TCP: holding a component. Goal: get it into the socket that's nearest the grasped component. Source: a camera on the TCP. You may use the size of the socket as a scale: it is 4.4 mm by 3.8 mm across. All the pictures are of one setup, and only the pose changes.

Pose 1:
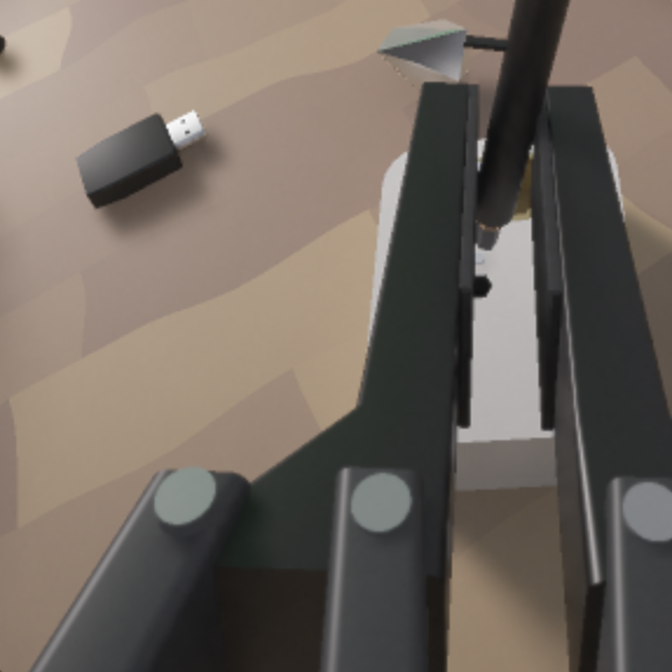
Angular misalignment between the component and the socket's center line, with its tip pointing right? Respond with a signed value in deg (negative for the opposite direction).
-16
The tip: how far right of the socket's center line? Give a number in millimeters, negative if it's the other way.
2.8
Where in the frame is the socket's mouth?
[478, 286]

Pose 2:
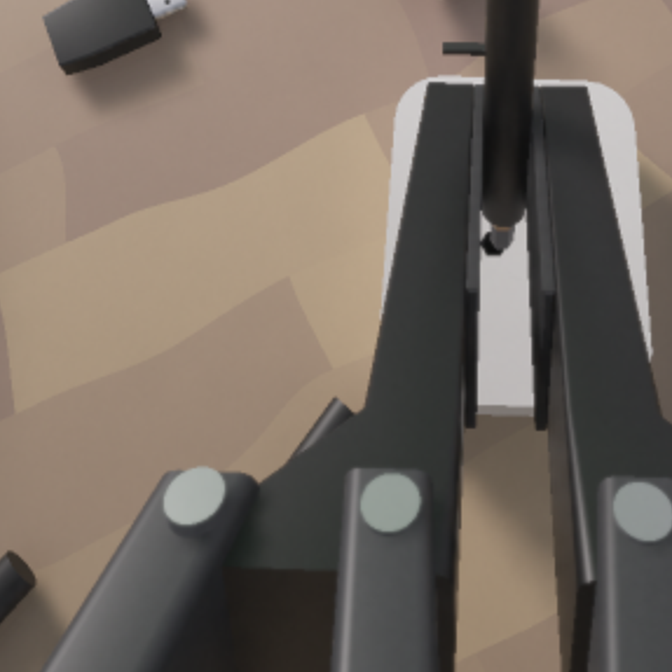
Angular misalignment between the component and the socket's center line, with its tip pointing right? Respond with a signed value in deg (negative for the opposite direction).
2
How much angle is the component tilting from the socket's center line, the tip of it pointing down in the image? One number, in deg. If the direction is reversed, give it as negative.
18
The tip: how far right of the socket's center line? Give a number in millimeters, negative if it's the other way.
0.9
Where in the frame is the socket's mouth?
[493, 243]

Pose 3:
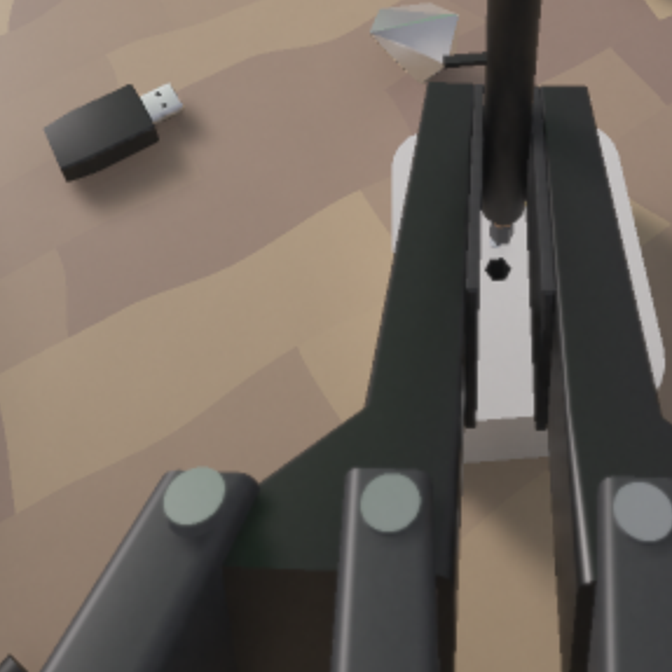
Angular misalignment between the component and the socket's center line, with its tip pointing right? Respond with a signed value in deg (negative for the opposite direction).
0
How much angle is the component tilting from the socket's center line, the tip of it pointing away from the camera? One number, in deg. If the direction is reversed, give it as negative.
0
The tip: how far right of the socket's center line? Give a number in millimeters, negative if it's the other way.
0.3
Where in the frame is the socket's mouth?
[498, 269]

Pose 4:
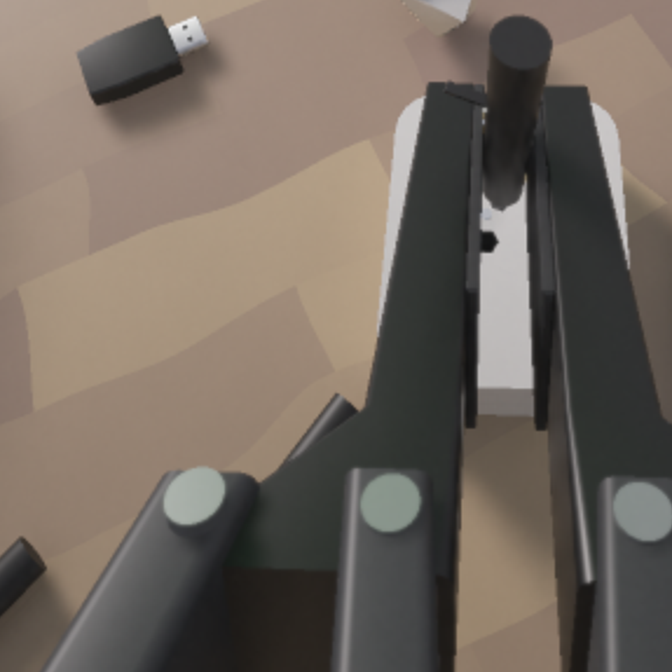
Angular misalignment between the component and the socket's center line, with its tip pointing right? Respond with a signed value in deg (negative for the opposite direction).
-1
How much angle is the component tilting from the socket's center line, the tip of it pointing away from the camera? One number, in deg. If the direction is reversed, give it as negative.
10
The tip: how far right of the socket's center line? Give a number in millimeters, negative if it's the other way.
2.0
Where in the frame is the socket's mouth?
[486, 241]

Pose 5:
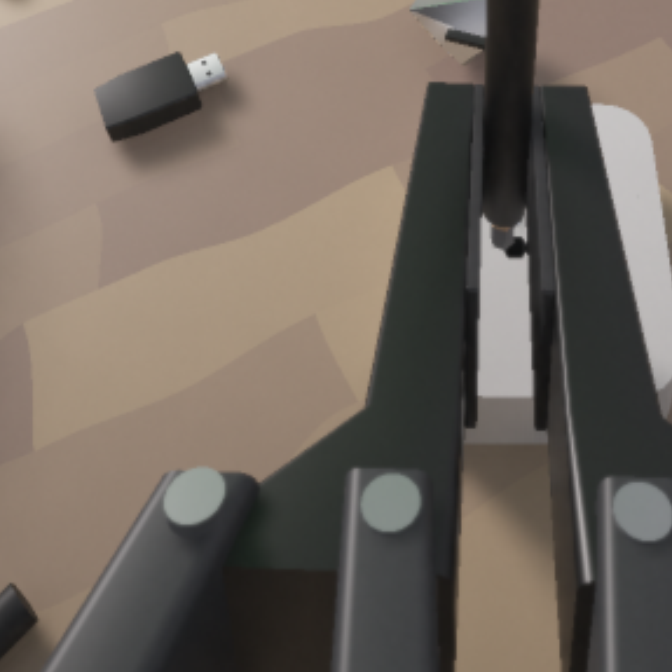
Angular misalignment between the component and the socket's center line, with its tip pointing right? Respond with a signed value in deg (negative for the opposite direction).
-3
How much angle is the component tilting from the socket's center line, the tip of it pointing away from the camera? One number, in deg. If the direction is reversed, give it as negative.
-1
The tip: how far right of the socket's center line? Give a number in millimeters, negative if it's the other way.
-2.1
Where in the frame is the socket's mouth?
[515, 247]

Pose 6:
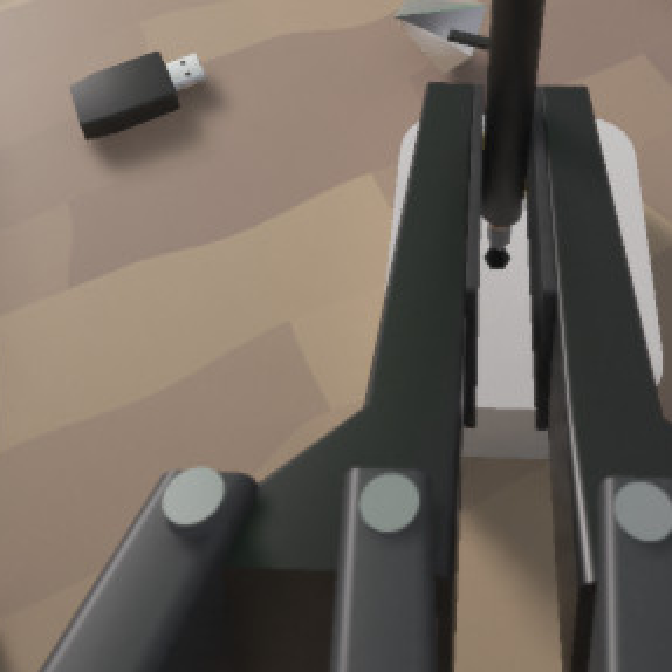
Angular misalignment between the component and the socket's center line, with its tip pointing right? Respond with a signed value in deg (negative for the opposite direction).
-1
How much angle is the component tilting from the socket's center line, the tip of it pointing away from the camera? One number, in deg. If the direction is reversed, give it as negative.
0
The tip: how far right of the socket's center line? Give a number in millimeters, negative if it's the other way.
0.1
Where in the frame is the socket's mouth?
[497, 257]

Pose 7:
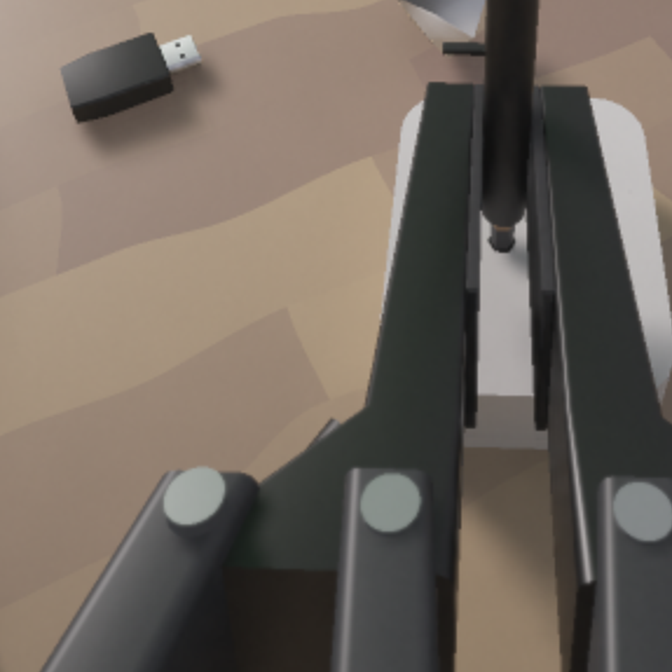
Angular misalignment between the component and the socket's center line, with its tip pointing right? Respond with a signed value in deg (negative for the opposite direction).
0
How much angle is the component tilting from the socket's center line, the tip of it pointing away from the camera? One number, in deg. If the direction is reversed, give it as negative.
0
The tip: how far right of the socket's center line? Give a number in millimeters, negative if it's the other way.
0.0
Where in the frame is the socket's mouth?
[501, 240]
